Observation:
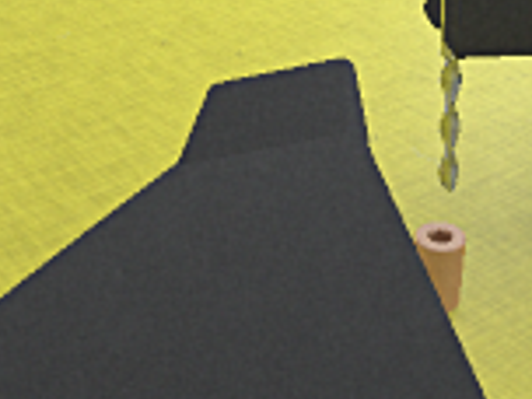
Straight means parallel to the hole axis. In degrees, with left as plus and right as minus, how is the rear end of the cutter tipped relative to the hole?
+3°
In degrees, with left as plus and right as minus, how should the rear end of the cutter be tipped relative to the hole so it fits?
-3°
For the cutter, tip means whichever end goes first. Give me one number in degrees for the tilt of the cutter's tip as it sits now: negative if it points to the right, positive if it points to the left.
-3°
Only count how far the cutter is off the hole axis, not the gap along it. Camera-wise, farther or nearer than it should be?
Farther
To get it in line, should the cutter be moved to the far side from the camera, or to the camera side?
To the camera side, 3 mm.
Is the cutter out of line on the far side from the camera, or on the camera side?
On the far side from the camera, 3 mm.
